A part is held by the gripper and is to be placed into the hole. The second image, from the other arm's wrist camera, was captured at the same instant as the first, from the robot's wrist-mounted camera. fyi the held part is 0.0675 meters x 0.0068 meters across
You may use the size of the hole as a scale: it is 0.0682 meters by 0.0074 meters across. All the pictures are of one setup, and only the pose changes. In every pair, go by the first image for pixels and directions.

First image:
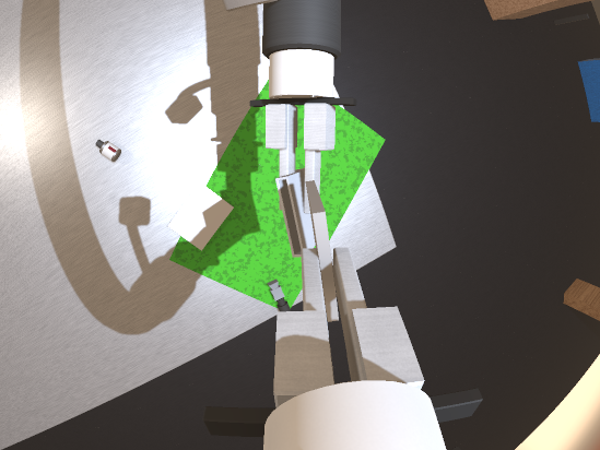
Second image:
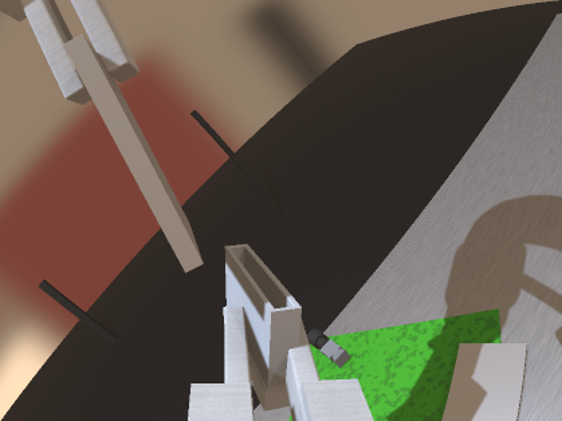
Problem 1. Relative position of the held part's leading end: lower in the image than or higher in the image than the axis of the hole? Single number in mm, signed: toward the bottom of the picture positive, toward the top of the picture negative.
-4.5
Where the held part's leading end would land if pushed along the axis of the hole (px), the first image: (322, 217)
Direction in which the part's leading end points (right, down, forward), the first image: [0.01, -0.43, 0.90]
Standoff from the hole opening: 15.4 mm

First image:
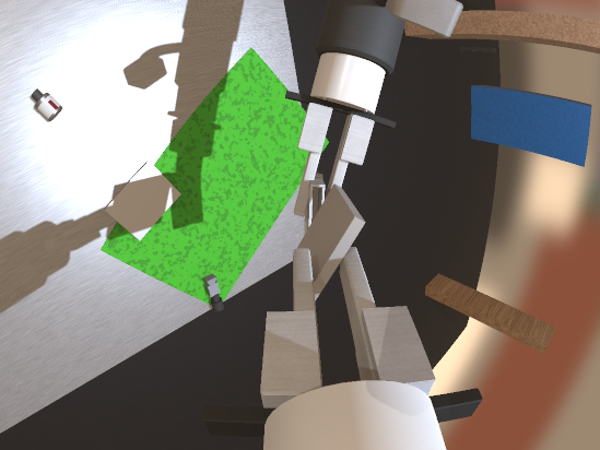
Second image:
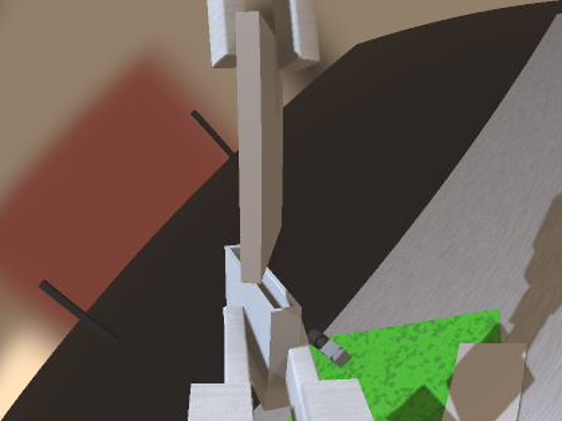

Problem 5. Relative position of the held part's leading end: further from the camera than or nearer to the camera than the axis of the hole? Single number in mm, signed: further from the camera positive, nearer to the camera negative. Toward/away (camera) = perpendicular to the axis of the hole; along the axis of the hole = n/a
-8.3
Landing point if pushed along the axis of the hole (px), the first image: (315, 217)
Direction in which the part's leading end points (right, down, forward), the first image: [0.01, -0.43, 0.90]
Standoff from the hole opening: 13.4 mm

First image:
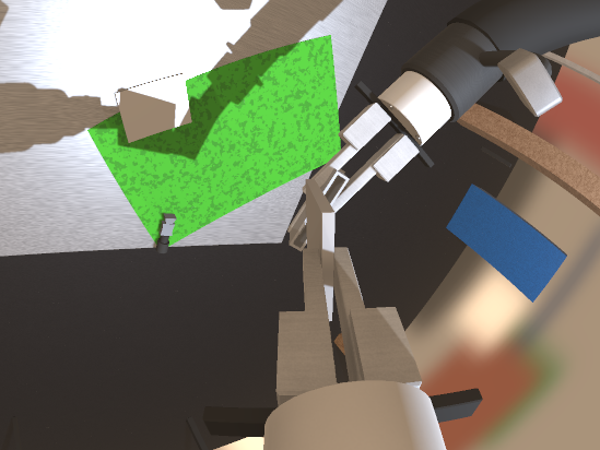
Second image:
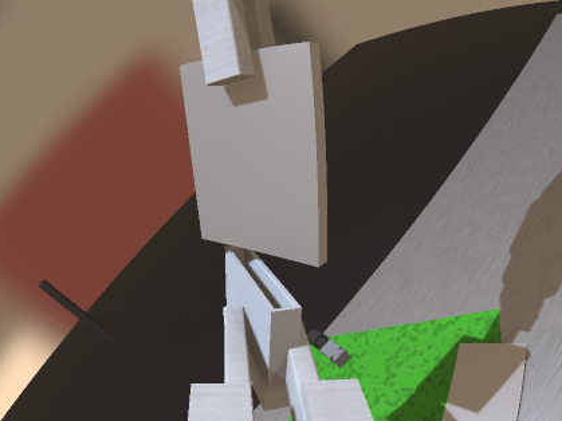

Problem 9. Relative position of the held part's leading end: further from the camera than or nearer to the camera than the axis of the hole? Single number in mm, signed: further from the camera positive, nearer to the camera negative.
+3.5
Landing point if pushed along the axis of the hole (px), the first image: (310, 218)
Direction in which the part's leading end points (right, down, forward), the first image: [-0.05, -0.44, 0.90]
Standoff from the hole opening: 7.7 mm

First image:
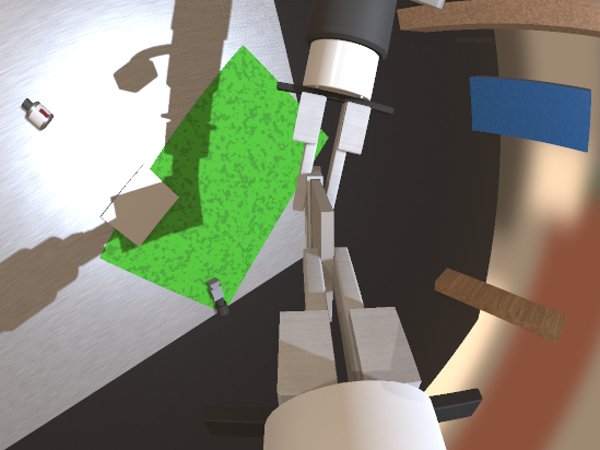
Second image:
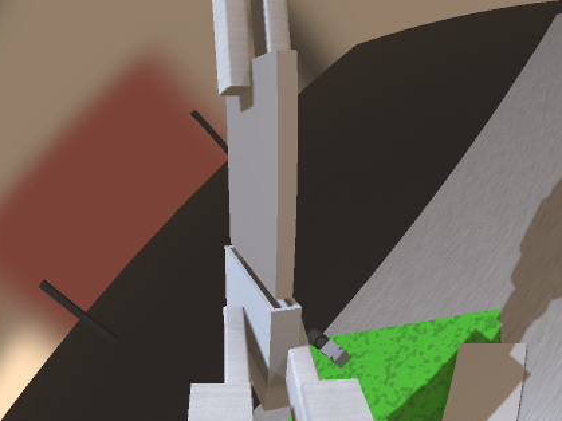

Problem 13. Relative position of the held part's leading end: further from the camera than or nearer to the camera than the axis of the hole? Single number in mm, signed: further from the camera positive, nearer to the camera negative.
+0.1
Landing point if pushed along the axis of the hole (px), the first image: (316, 221)
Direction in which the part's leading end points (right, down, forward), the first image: [0.01, -0.43, 0.90]
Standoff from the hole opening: 2.8 mm

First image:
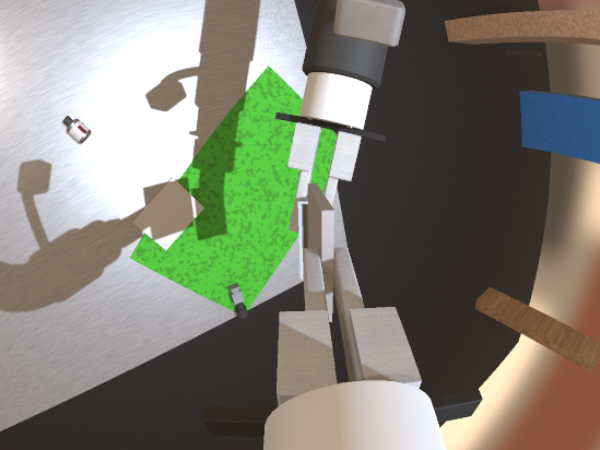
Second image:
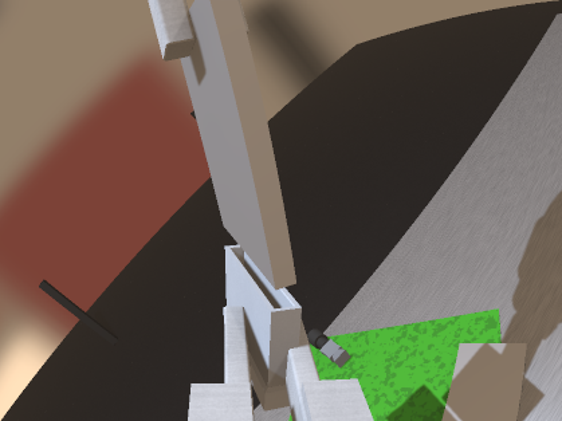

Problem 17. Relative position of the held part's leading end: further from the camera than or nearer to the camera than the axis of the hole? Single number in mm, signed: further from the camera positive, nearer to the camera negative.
-23.1
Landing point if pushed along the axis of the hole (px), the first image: (315, 218)
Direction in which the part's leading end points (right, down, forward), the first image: [-0.03, -0.40, 0.92]
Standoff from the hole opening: 18.9 mm

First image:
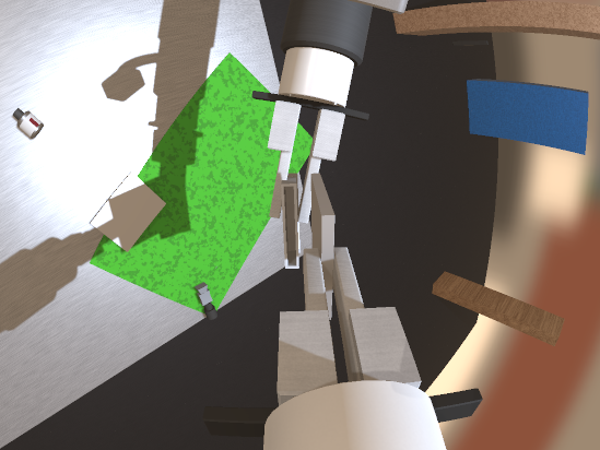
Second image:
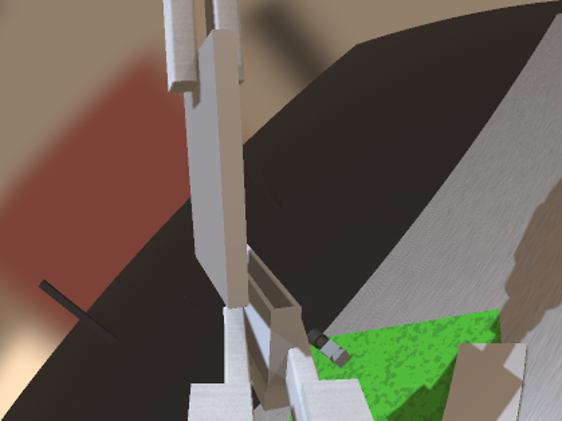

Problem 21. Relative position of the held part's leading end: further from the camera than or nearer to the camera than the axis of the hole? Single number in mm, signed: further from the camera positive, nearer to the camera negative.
-10.2
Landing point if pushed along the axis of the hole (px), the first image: (315, 213)
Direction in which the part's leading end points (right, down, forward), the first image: [0.00, -0.50, 0.87]
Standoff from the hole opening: 5.0 mm
